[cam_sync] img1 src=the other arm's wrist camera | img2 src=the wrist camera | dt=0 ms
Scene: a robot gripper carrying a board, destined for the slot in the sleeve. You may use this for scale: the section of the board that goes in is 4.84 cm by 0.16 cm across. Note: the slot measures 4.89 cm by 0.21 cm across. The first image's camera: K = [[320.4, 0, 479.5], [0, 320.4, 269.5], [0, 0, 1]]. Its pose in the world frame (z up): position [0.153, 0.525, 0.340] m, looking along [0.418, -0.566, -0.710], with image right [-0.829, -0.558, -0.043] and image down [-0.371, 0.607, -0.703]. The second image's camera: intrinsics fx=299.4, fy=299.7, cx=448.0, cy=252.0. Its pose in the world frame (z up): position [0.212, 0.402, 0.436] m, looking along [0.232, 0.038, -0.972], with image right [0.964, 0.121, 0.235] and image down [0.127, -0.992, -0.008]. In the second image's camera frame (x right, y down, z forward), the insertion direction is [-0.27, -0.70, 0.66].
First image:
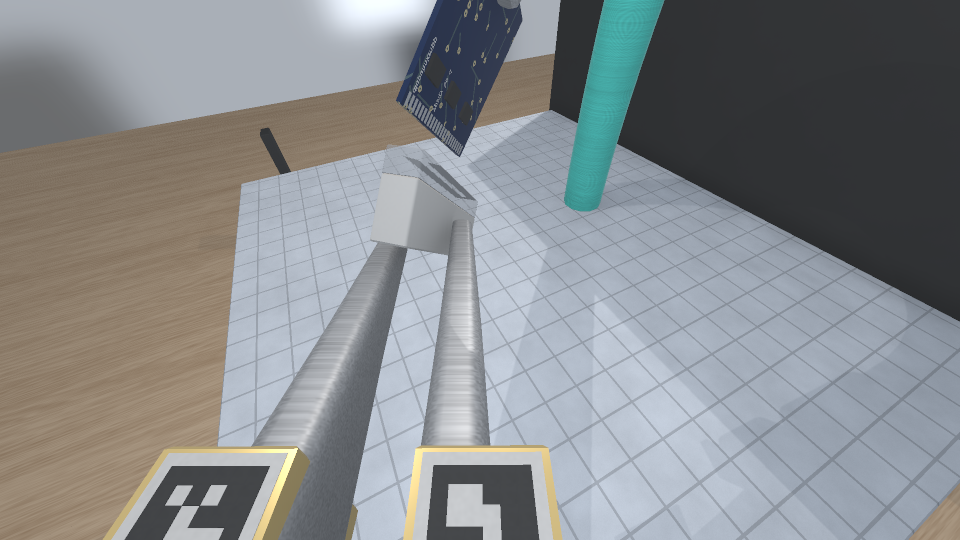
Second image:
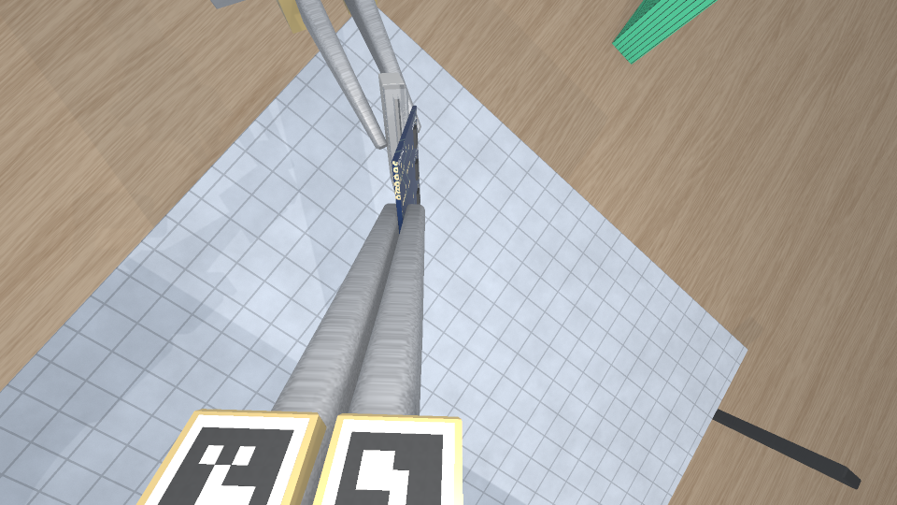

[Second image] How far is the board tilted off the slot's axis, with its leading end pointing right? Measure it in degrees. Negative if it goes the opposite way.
+15
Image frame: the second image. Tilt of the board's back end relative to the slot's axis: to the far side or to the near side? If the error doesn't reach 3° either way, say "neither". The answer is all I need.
Near side
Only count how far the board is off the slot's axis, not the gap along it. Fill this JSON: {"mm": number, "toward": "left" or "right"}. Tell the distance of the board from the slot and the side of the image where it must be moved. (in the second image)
{"mm": 6, "toward": "left"}
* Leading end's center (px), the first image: [434, 135]
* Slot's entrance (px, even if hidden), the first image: [444, 179]
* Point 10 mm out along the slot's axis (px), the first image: [449, 149]
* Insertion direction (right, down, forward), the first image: [-0.19, 0.98, 0.03]
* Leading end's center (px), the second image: [417, 161]
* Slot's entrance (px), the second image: [401, 151]
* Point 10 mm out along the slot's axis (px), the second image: [404, 161]
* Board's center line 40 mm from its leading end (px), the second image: [406, 208]
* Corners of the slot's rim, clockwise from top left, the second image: [394, 99], [399, 99], [406, 192], [402, 193]
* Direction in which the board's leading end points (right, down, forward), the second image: [0.02, -0.66, 0.75]
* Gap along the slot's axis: 13 mm
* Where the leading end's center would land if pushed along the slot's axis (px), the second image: [411, 148]
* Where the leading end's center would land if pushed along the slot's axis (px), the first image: [427, 176]
